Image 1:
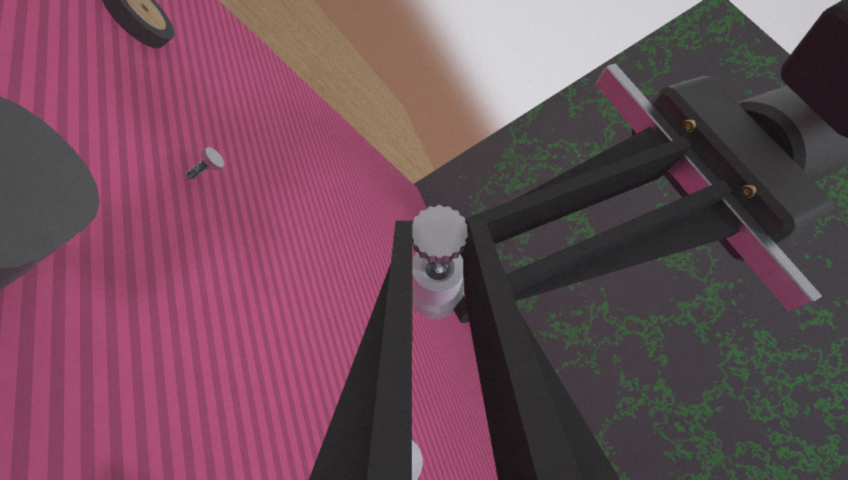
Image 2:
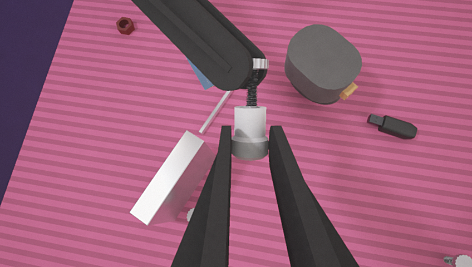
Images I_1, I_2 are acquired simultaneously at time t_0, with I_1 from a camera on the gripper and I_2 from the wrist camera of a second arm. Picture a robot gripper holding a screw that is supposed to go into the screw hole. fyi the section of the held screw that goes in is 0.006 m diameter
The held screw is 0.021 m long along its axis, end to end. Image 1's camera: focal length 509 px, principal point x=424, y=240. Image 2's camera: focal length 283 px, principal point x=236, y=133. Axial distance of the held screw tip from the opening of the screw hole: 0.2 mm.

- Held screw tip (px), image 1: x=438, y=264
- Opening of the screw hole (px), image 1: x=437, y=266
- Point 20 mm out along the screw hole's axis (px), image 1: x=440, y=236
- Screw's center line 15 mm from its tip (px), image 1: x=438, y=241
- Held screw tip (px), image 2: x=251, y=106
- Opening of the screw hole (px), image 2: x=250, y=107
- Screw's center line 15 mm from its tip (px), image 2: x=252, y=74
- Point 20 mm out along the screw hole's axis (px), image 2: x=250, y=63
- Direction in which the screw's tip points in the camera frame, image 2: [-0.01, 0.98, 0.18]
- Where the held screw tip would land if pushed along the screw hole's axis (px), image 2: x=251, y=107
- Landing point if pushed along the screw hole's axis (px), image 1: x=437, y=264
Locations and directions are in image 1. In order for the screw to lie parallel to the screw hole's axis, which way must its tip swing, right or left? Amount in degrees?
1° left
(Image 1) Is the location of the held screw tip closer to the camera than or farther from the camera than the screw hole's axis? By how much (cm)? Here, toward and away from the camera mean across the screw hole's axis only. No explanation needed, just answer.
0.07 cm farther
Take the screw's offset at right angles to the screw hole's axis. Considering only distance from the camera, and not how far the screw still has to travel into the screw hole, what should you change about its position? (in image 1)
Move it closer to the camera
